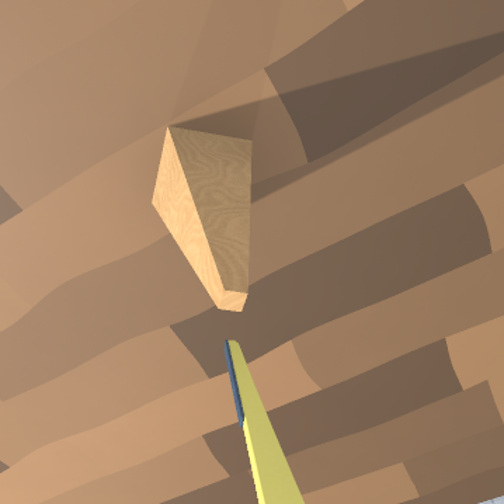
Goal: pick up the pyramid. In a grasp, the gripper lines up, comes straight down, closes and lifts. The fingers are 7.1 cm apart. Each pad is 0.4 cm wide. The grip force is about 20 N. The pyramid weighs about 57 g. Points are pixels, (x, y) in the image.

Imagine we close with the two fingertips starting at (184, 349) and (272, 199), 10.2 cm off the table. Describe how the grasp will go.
It's held firmly, and lifts cleanly.
